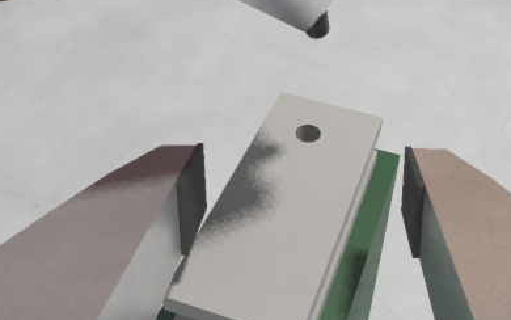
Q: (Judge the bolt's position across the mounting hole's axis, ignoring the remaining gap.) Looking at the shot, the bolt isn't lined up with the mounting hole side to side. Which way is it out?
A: Right
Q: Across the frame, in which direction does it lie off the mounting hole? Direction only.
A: right
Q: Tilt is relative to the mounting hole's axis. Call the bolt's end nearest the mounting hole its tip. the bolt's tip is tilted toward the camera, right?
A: no
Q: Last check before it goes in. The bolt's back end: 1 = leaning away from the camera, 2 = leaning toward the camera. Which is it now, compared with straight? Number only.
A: 2
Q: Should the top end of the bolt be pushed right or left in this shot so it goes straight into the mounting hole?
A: Right.
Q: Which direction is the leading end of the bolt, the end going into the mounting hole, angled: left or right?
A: right
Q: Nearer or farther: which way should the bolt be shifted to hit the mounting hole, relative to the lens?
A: Farther
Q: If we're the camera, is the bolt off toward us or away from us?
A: toward us
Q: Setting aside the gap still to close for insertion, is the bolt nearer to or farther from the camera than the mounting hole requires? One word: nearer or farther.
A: nearer
